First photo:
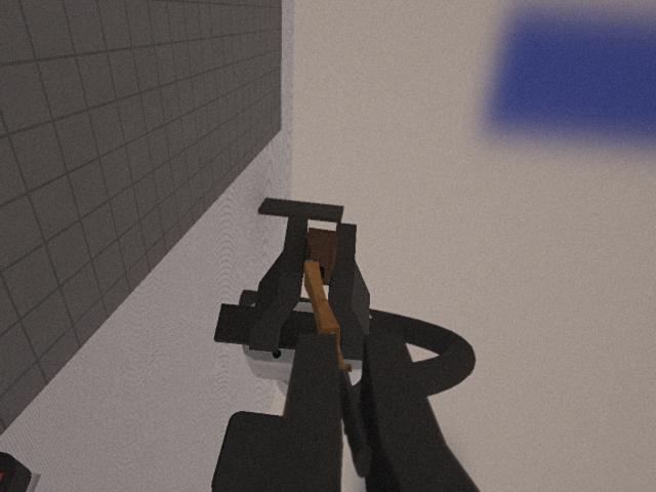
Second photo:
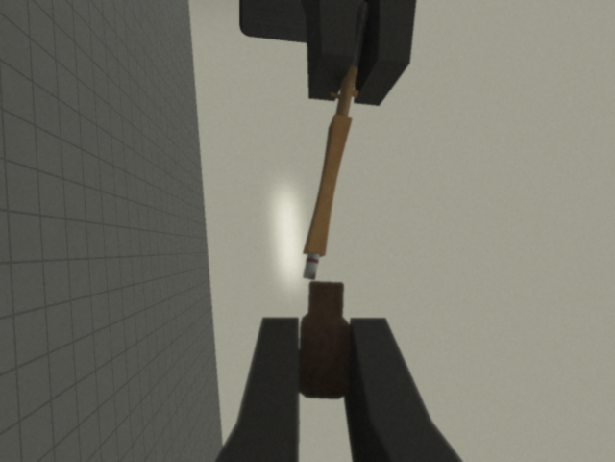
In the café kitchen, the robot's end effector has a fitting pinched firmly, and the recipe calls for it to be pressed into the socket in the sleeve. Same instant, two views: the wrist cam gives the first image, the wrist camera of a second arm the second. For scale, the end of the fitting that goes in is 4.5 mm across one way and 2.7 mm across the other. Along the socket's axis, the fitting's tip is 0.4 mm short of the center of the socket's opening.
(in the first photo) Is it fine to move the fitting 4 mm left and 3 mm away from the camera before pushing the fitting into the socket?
Not yet. That move goes the wrong way. Swing the fitting's tail end 9° left, pivoting on its tip. Roll it 8° clockwise, as seen from its tail end. Shift the fitting 4 mm right and 3 mm away from the camera. Then slide it straight in.
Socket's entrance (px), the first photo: [319, 273]
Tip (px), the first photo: [308, 265]
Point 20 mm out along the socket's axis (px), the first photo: [319, 308]
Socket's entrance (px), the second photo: [325, 281]
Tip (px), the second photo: [308, 279]
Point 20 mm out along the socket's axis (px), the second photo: [329, 194]
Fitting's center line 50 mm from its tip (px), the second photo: [348, 83]
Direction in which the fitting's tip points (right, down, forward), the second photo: [-0.20, 0.97, -0.15]
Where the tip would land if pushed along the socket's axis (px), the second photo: [308, 280]
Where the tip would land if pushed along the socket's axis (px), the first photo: [308, 265]
